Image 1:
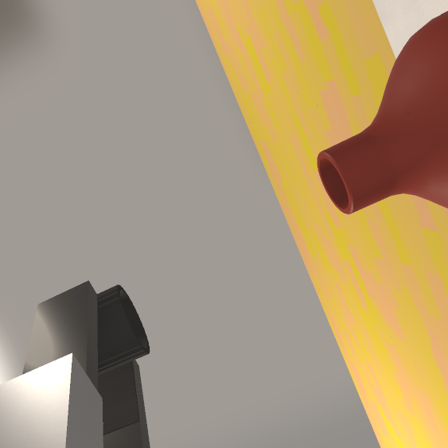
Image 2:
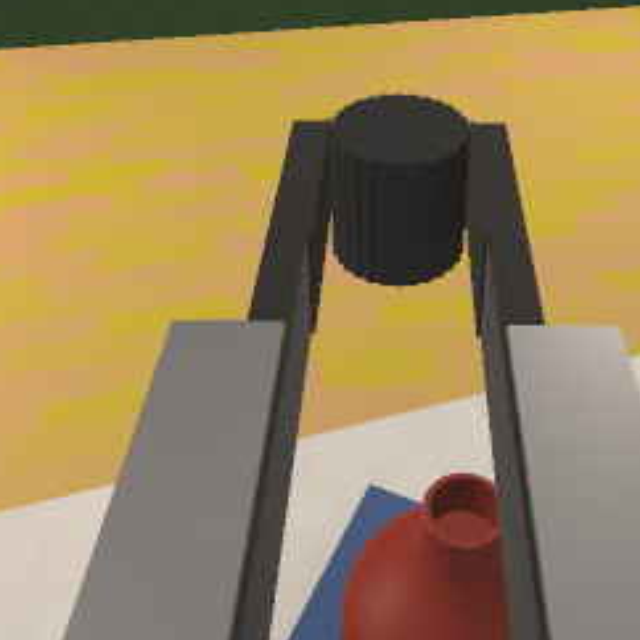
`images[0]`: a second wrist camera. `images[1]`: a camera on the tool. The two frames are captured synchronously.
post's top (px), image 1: (333, 183)
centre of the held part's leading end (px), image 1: (133, 318)
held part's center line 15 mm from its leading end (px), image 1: (101, 333)
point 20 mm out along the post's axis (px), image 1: (277, 209)
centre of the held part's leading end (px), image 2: (398, 243)
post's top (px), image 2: (465, 508)
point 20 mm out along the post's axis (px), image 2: (469, 457)
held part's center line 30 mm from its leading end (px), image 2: (400, 133)
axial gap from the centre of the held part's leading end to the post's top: 8.56 cm
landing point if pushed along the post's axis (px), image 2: (393, 491)
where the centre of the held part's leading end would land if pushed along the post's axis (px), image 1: (341, 227)

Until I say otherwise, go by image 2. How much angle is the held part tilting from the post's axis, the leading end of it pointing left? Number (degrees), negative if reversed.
0

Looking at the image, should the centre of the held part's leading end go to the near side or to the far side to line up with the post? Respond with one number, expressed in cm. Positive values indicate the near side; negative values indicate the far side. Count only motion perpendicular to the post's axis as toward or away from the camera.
0.38

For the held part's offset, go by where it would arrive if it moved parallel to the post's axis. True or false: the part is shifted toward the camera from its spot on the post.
False

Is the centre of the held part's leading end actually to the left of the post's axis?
yes

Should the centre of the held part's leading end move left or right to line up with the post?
right
